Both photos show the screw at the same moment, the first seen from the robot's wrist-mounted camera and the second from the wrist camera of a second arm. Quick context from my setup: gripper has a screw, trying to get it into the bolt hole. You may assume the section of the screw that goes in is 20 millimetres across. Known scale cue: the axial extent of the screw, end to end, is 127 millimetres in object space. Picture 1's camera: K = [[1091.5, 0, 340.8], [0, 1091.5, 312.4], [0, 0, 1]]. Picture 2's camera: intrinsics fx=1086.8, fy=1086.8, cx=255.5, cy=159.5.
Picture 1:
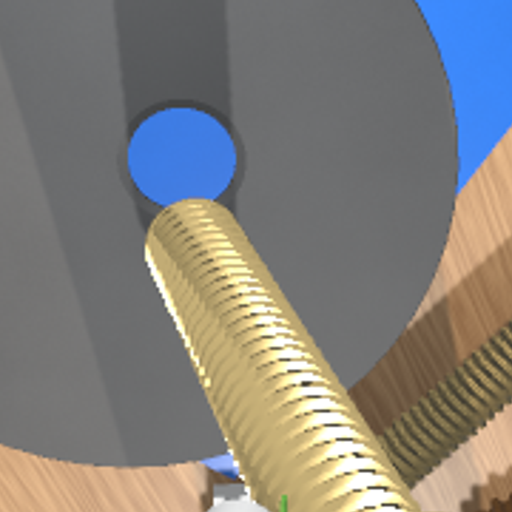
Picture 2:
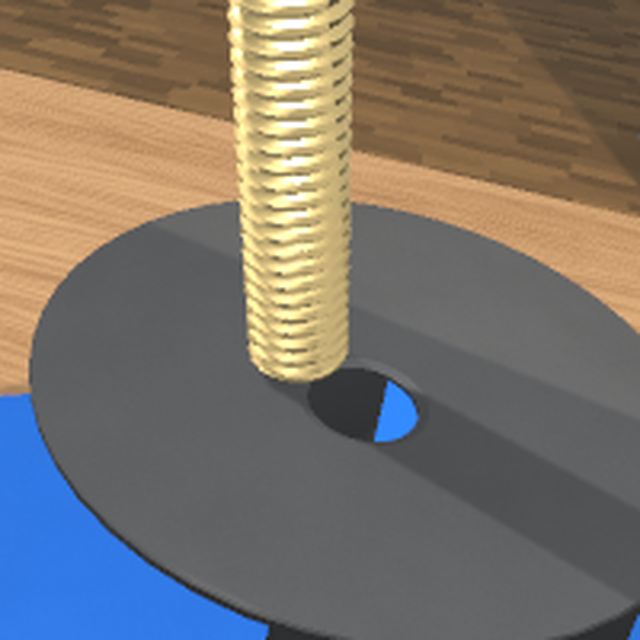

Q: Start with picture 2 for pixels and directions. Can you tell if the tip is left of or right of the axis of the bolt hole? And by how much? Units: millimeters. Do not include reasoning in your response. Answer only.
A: left, 14.1 mm

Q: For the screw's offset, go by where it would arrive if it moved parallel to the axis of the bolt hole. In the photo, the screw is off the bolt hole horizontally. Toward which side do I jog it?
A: The right side

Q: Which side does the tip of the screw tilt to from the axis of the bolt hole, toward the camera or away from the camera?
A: away

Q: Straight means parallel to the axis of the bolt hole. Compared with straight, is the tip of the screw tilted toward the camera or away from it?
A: The tip is tilted 8.7° away from the camera.

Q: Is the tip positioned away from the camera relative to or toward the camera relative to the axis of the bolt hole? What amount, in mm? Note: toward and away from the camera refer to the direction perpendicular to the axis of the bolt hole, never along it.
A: away, 6.0 mm

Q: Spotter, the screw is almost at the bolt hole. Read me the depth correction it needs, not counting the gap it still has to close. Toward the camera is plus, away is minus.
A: +6.0 mm

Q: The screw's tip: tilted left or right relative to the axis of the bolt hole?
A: right

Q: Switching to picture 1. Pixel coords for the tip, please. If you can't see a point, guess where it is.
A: [192, 240]

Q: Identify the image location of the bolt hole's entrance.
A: [182, 161]

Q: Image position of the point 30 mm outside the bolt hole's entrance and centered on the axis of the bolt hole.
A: [184, 216]

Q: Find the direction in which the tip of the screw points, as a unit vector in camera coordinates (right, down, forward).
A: [-0.33, -0.47, 0.82]

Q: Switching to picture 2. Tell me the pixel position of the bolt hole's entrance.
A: [363, 399]

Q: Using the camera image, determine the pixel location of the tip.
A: [298, 348]

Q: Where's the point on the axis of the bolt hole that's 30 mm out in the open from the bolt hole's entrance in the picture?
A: [393, 267]

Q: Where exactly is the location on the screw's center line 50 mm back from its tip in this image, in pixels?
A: [293, 133]

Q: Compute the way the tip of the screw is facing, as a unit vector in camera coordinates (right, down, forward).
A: [0.04, 0.82, 0.56]

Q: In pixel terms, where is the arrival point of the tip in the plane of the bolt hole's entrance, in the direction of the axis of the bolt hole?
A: [295, 364]

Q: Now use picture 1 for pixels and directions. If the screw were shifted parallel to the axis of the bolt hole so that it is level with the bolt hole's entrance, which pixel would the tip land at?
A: [191, 233]

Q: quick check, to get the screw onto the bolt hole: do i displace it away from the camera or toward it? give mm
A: toward the camera, 15.3 mm
